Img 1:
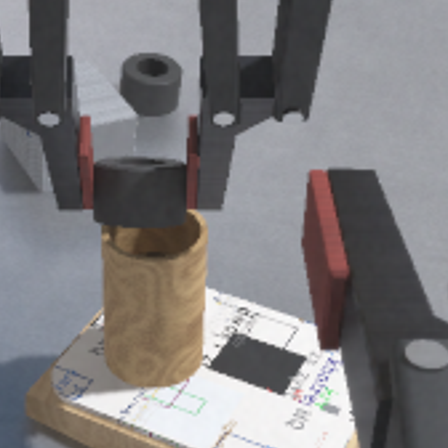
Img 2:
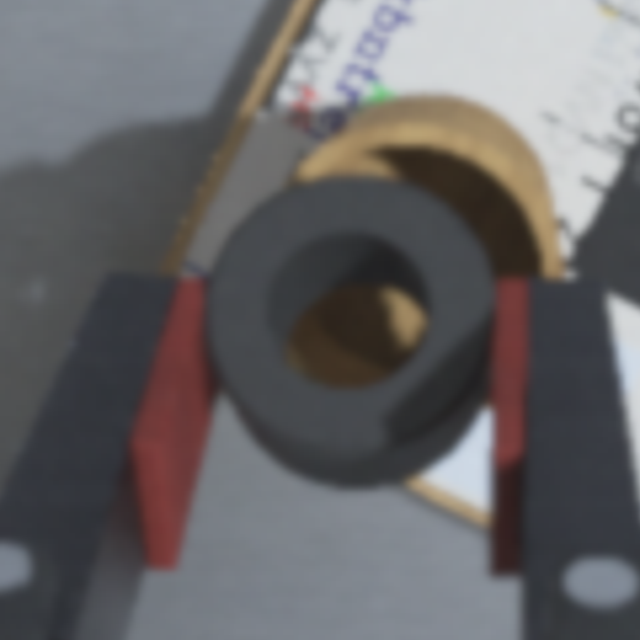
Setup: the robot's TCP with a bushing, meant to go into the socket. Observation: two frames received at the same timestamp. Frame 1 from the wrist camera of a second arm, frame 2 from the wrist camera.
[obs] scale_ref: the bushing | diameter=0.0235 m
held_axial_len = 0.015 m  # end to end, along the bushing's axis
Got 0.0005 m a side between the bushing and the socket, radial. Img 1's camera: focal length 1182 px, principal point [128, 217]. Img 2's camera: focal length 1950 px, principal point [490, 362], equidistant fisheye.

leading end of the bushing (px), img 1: [139, 220]
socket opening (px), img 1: [154, 228]
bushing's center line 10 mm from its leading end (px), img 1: [140, 181]
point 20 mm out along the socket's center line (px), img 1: [155, 164]
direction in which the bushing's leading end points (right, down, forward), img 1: [-0.02, 0.99, 0.17]
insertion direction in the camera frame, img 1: [0.01, 0.81, 0.58]
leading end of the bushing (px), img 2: [359, 357]
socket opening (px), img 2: [408, 279]
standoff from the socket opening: 7 mm
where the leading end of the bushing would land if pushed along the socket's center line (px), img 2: [365, 341]
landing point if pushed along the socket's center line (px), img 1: [139, 241]
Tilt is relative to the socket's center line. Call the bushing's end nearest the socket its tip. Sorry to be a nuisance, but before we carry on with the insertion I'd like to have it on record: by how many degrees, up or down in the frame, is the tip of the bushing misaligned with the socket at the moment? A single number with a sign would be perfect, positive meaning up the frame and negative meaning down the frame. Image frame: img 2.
-25.8°
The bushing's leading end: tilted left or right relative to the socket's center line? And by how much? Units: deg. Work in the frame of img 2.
left, 0.9 degrees
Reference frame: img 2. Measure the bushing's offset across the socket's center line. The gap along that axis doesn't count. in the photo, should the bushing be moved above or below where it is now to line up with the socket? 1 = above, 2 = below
1
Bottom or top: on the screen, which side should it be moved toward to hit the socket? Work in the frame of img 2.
top
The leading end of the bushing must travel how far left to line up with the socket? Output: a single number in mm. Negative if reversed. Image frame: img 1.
-4
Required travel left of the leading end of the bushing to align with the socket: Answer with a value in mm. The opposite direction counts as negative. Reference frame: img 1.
-4
